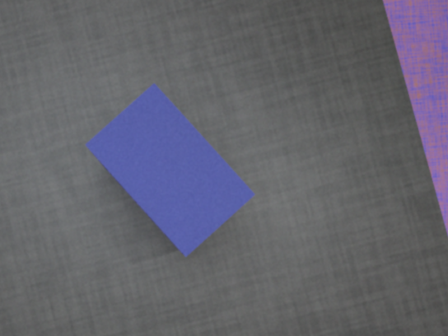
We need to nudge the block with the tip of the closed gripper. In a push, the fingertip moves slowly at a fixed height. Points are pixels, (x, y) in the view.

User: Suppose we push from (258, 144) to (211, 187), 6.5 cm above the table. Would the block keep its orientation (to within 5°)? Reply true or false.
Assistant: false
